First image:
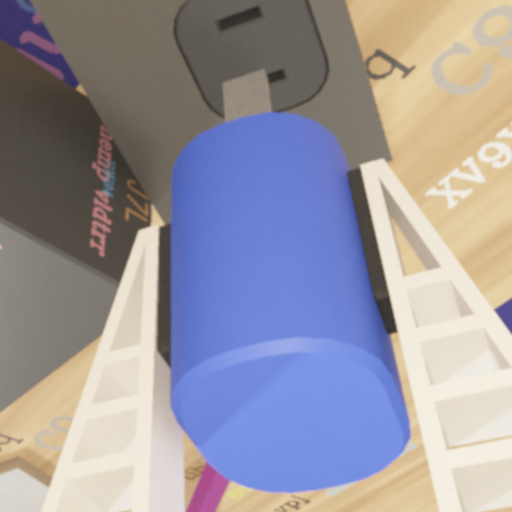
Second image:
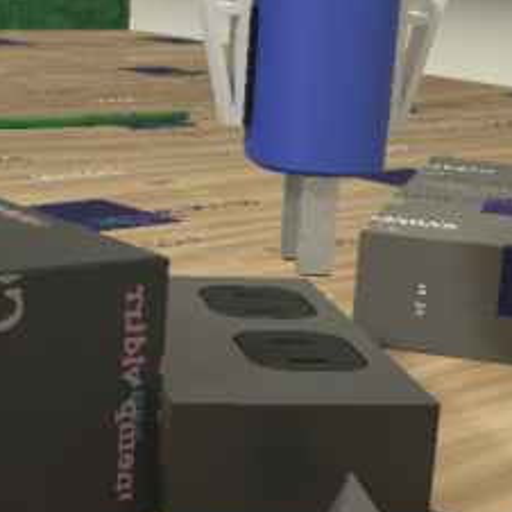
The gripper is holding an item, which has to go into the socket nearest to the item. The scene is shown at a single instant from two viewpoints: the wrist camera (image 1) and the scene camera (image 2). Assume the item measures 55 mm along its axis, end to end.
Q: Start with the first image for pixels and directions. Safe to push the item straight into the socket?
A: Yes. It's lined up and straight, so guide it straight in.
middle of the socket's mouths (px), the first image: (252, 51)
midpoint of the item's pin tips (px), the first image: (258, 110)
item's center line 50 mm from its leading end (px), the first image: (290, 392)
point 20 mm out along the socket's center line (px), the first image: (262, 128)
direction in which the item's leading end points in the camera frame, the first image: [0.00, -0.72, 0.70]
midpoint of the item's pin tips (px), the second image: (304, 267)
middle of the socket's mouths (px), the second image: (299, 350)
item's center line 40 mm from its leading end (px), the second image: (321, 41)
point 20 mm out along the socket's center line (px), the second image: (308, 242)
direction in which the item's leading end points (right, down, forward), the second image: [-0.06, 0.97, 0.24]
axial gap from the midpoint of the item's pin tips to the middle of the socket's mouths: 15.5 mm
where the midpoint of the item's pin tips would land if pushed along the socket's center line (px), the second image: (298, 350)
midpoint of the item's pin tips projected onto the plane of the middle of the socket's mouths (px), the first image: (251, 52)

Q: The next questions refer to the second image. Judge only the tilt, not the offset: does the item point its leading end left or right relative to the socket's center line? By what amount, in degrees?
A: 0 degrees

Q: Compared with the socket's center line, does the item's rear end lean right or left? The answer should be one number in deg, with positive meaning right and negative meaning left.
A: 0
